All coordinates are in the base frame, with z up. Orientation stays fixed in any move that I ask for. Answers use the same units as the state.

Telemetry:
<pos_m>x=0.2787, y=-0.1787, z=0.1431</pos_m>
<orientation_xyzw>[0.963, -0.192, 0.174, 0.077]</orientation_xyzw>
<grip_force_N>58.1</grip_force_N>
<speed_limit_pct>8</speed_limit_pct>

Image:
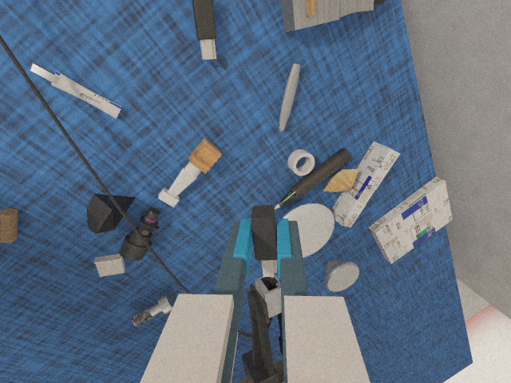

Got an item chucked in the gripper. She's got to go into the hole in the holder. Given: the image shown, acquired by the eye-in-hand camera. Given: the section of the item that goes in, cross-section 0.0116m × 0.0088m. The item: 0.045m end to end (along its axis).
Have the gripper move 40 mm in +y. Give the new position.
x=0.2787, y=-0.1387, z=0.1431
